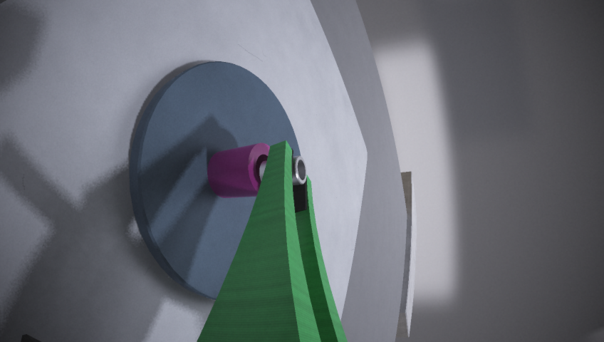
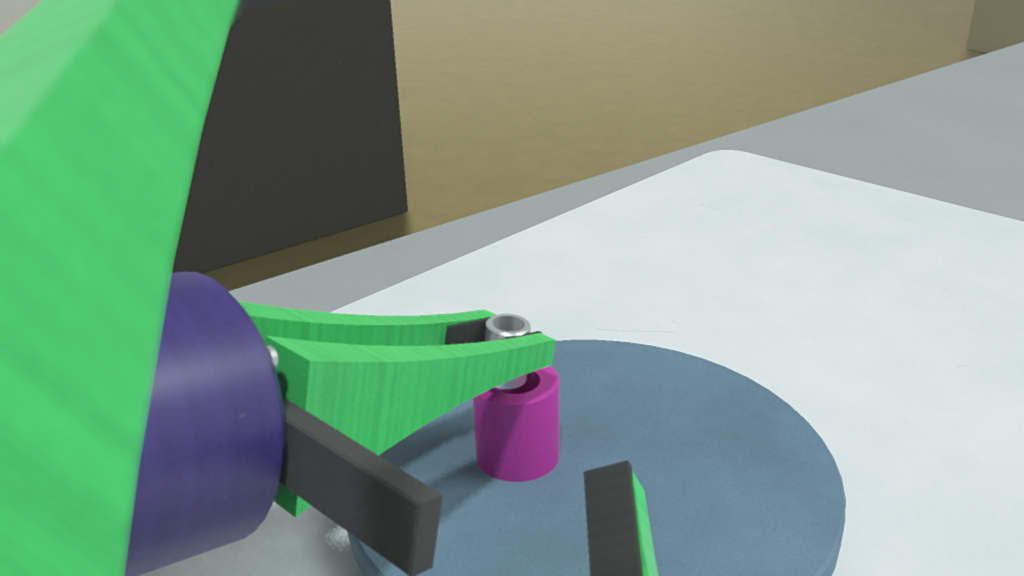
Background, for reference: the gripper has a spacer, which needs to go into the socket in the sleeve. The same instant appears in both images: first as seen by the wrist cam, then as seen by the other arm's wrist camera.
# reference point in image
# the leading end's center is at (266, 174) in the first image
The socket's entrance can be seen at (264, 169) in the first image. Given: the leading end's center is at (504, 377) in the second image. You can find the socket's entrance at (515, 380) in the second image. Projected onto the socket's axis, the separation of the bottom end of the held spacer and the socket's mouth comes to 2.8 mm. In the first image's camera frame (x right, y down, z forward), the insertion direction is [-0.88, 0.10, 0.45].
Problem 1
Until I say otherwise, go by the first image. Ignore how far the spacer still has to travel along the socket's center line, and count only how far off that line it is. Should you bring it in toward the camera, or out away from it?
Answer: Out away from it
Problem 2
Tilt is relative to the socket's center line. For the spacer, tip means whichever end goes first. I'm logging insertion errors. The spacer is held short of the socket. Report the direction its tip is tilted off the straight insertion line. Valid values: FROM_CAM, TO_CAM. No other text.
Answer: TO_CAM
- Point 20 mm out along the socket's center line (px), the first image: (301, 164)
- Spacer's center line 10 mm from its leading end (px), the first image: (286, 171)
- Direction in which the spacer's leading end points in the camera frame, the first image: [-0.92, 0.12, 0.37]
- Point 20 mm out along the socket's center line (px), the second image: (513, 320)
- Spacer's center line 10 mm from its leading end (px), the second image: (506, 347)
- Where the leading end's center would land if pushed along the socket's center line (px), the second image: (504, 385)
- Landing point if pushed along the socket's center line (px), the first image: (261, 174)
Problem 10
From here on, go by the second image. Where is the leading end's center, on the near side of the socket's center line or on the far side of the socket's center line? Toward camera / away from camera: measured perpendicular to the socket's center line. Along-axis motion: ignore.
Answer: Near side
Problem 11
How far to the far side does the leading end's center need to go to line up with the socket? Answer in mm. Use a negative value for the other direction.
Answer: 3
